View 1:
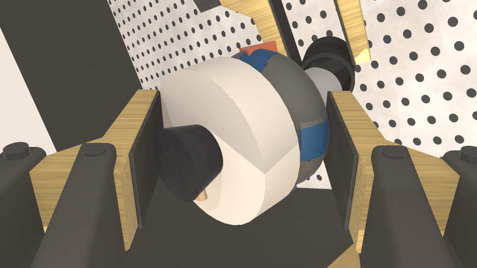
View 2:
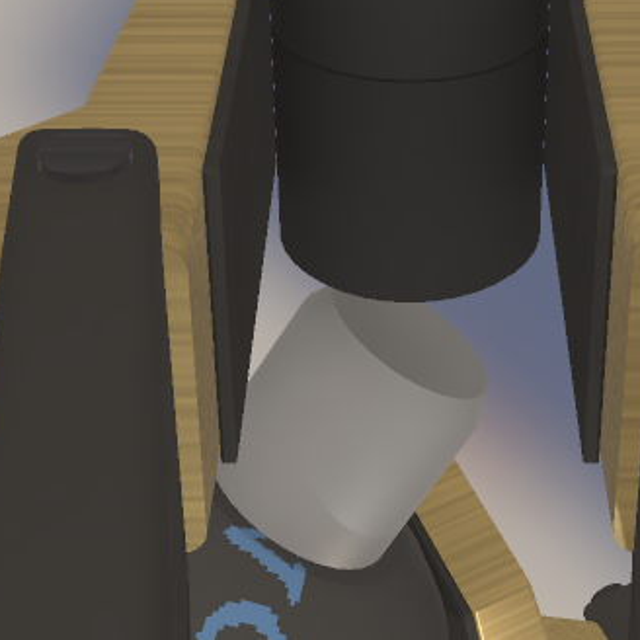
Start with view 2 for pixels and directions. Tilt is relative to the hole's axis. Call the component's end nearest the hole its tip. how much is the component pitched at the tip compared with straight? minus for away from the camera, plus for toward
-8°
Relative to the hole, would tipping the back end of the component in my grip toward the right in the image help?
Yes
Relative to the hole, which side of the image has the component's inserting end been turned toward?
Right
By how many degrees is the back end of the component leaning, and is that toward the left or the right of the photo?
33°, toward the left.
